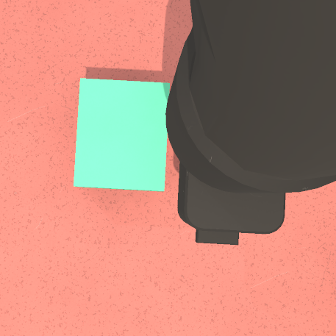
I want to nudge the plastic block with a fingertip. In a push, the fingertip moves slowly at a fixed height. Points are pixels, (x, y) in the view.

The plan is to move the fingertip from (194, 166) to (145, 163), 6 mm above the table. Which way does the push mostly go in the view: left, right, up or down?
left

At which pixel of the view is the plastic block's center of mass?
(123, 138)

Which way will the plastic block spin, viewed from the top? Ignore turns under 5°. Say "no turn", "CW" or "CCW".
CW
